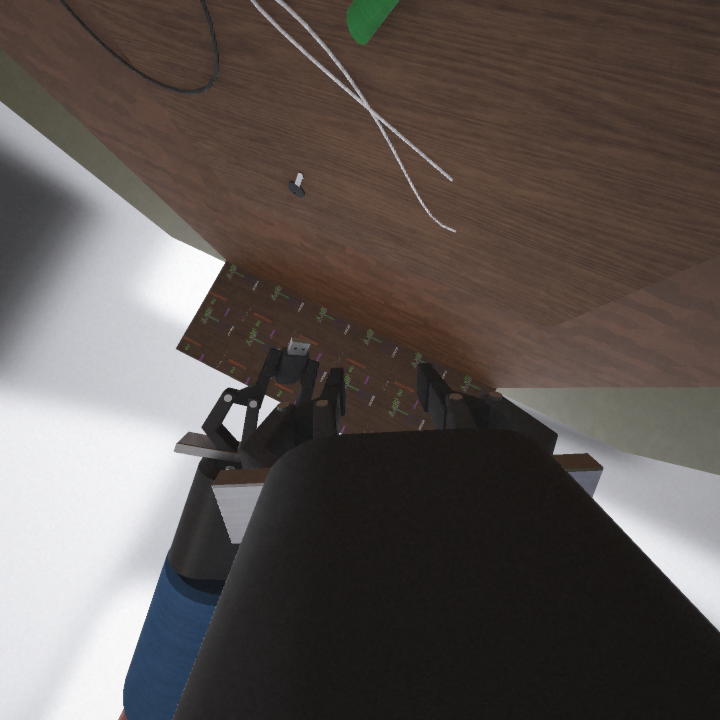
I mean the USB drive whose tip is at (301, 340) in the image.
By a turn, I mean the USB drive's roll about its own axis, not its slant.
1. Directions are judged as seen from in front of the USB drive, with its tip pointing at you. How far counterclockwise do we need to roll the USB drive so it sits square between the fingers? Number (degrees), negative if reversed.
-17
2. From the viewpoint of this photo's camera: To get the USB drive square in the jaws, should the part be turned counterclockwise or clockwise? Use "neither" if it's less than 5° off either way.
clockwise
